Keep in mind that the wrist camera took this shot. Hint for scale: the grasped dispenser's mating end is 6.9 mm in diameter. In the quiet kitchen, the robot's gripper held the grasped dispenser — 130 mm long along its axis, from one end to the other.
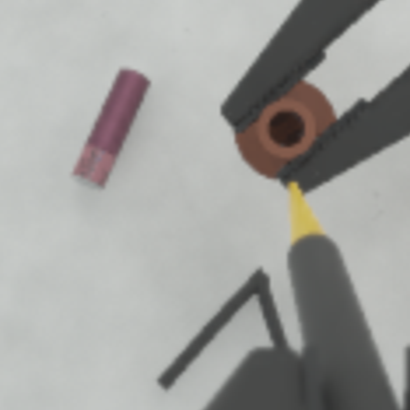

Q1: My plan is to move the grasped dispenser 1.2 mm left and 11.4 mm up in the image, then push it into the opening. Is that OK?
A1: No. Tilt the grasped dispenser's rear end 3° left and 9° up in the image, pivoting on its tip. Then make that move, and push it straight in.

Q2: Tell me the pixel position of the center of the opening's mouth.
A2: (286,128)

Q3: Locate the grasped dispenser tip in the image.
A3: (292,185)

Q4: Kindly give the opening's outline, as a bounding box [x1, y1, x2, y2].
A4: [267, 109, 305, 147]

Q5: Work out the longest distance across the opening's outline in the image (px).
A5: 38

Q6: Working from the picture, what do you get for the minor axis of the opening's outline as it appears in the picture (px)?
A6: 37

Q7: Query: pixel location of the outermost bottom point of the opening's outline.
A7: (286,147)

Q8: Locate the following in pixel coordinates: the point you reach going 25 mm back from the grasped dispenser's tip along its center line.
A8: (301,214)

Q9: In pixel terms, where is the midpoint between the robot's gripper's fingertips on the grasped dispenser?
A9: (360,395)

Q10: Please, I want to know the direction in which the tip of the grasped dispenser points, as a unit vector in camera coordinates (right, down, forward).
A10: [-0.03, -0.14, 0.99]

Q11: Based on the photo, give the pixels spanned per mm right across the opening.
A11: 4.8

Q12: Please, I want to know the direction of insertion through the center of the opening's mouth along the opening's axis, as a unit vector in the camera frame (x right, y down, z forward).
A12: [0.02, 0.02, 1.00]

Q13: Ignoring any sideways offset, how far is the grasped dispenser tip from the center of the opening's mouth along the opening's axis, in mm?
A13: Unclear when looking along the axis: probably 0 to 22 mm. A look from the side would settle it.

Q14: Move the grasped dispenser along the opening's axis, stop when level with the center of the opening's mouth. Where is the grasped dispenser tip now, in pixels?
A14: (292,183)
